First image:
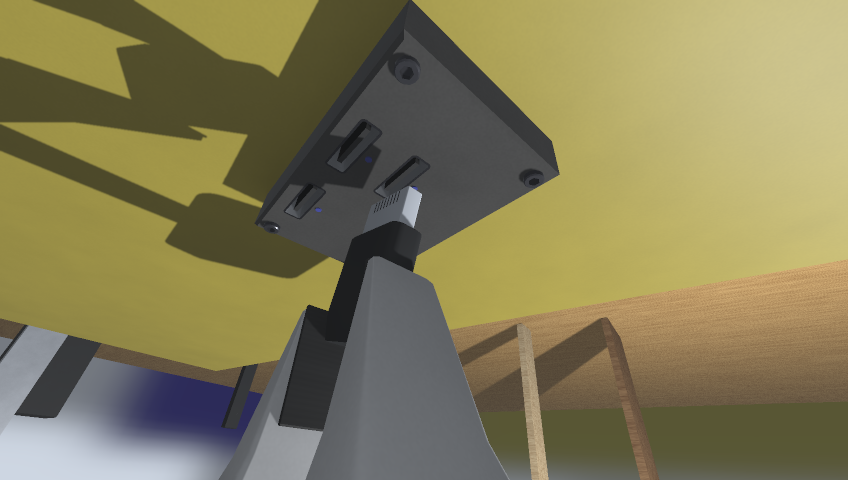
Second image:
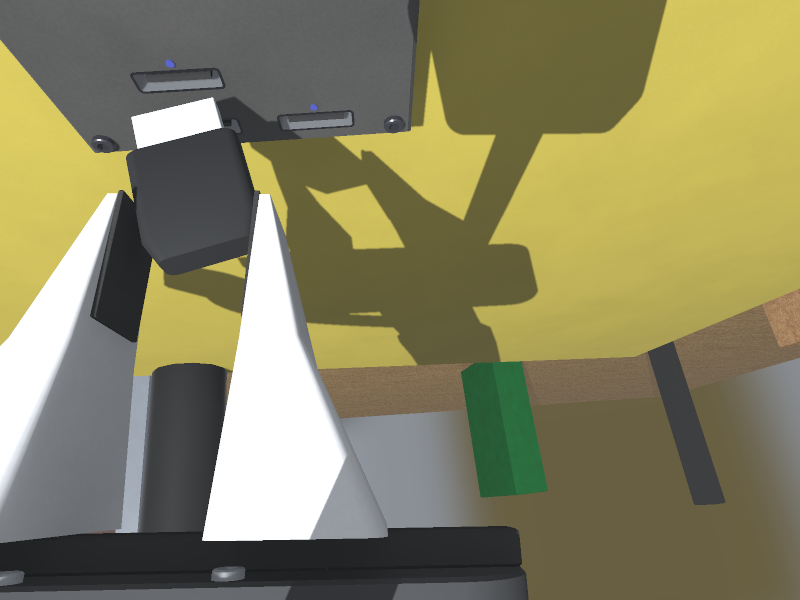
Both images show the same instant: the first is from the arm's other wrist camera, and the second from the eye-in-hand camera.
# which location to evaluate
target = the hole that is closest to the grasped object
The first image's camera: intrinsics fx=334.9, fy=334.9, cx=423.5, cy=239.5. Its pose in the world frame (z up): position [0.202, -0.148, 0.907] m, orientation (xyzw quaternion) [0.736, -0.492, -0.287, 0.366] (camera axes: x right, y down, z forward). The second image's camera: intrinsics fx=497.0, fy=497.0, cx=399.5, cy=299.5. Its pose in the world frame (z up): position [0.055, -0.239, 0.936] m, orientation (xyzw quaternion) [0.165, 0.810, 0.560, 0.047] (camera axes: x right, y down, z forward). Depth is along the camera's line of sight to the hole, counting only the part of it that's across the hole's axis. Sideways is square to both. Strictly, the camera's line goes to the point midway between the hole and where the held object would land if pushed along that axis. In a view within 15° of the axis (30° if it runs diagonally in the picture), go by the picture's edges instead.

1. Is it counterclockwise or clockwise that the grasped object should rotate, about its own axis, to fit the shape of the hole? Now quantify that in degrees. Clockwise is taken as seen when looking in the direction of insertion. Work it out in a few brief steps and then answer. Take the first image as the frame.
Across its tip, its midline runs from [388, 195] to [402, 203]
Matched to the hole, that would run from [388, 195] to [402, 203]
So it's rolled about 0°
Answer: 0°
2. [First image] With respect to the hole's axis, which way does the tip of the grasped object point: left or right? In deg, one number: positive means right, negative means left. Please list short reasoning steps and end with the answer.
Tip at [395, 199]
10 mm back along its center line: [386, 230]
If it were straight, that would be at [391, 227]
The difference has a component of 4.3 px left
At about 3.64 px/mm, that's 4.3 / 3.64 = 1.2 mm
Its back end leans asin(1.2 / 10) = 7° that way, so its tip points right
Answer: 7
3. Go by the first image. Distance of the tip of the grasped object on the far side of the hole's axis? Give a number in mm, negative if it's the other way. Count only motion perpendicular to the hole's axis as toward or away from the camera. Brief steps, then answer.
The first image: tip at [395, 199], hole at [400, 179]
The second image: tip at [176, 113], hole at [178, 80]
Let g be the gap along the axis, d the offset away from the first image's camera, and s the offset to the right in the first image
s ≈ -0.7 mm
In the first image it looks 6.0 mm out along the axis: 0.72 g + 0.7 d = 6.0
In the second image it looks 7.6 mm out along the axis: 0.72 g - 0.57 d - 0.4 s = 7.6
Solving: g = 9.3 mm, d = -1.0 mm
Answer: -1.0
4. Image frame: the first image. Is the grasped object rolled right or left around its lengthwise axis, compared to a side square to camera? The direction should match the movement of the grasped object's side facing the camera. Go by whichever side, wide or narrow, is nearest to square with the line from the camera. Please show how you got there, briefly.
Across its tip, its midline runs from [388, 195] to [402, 203]
Square to the camera, that would run from [387, 197] to [403, 202]
So it's rolled about 27° right
Answer: right
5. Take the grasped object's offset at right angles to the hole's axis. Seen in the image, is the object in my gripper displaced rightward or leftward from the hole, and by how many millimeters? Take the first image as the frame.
Leftward, 0.7 mm
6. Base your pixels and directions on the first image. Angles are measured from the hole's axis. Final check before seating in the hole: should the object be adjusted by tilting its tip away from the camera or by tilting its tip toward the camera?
It should be adjusted by tilting its tip 12° away from the camera.
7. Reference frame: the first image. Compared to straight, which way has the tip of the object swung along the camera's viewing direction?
Toward the camera
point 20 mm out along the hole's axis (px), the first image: [393, 231]
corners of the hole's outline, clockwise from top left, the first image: [374, 191], [414, 156], [429, 166], [388, 199]
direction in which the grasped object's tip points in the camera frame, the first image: [0.21, -0.89, 0.40]
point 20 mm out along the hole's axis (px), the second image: [174, 145]
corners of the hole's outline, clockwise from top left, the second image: [132, 74], [216, 69], [223, 86], [142, 91]
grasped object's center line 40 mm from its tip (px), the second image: [209, 249]
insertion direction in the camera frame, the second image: [-0.11, -0.92, 0.37]
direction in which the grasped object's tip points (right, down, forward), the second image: [-0.34, -0.88, 0.35]
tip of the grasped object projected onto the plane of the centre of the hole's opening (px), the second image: [178, 84]
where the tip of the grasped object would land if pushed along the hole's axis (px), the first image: [398, 176]
